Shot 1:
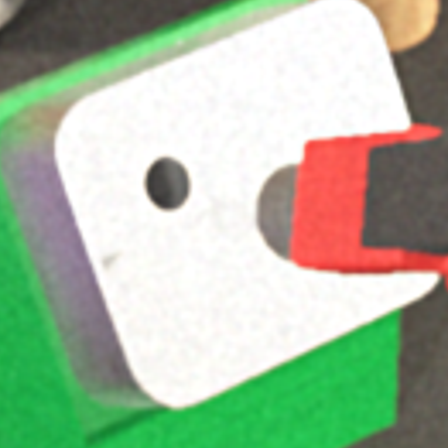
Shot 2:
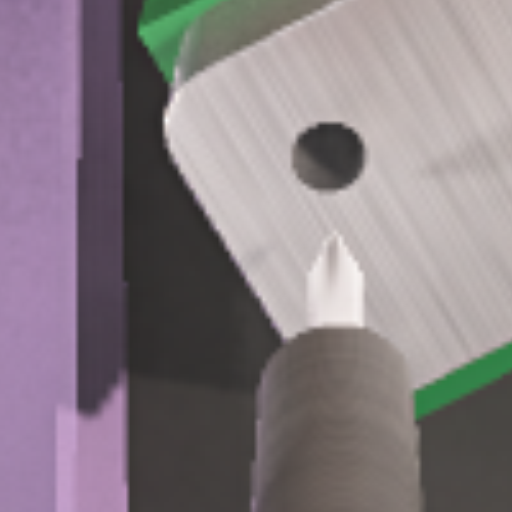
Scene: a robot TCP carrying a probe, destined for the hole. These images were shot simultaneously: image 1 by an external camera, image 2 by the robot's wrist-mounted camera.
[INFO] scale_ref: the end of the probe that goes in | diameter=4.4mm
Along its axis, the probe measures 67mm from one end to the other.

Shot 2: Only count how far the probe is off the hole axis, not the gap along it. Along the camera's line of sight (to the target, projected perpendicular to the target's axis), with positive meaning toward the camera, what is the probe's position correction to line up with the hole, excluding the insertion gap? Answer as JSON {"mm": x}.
{"mm": 4.4}
